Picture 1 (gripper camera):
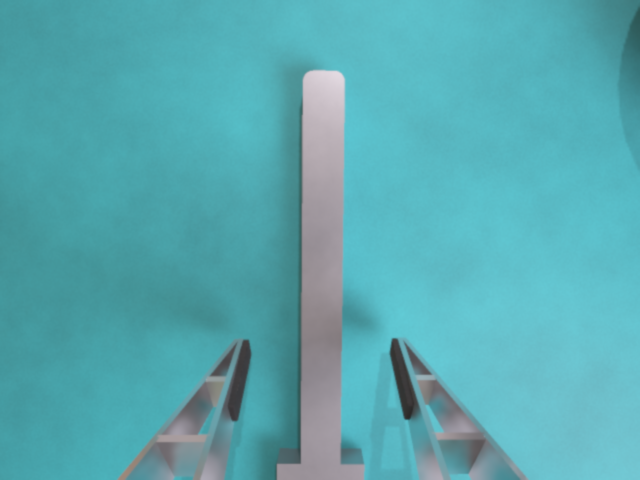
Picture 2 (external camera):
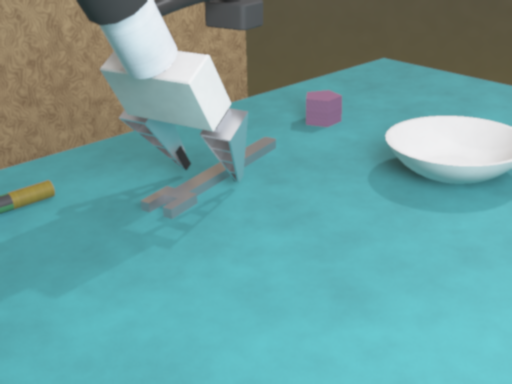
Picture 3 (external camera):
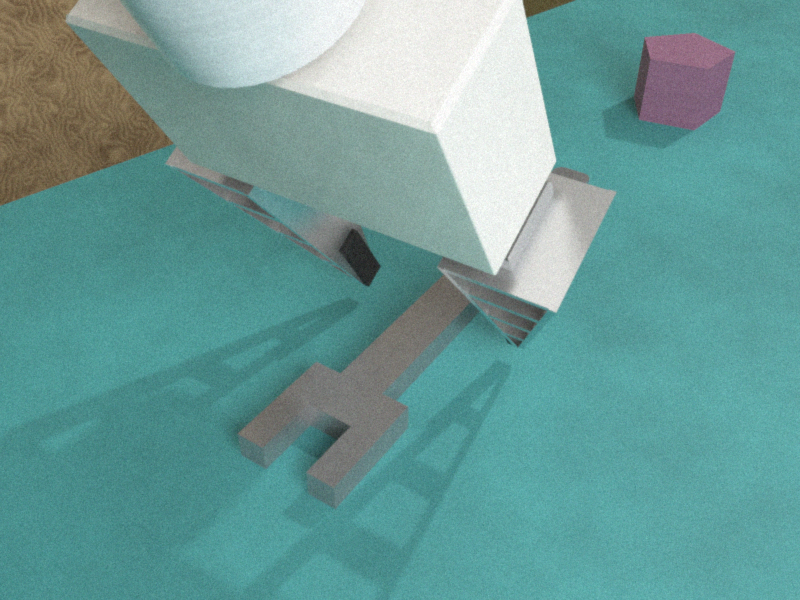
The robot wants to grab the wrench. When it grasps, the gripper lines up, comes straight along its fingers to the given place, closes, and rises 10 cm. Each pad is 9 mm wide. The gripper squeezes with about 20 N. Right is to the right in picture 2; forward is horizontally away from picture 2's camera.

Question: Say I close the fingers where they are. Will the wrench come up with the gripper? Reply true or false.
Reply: true
